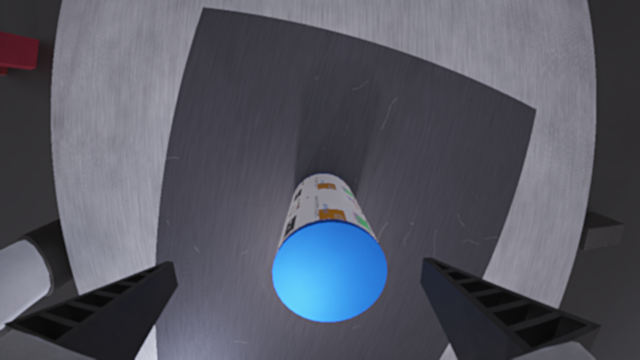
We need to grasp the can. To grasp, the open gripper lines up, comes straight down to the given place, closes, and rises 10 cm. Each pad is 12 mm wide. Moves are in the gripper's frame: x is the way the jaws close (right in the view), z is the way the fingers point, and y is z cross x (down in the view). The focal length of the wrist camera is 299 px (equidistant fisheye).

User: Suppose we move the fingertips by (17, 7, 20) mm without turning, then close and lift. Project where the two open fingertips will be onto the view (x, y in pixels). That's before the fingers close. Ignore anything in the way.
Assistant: (224, 269) and (438, 262)

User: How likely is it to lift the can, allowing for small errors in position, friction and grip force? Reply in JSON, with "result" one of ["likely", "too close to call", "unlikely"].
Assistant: {"result": "likely"}
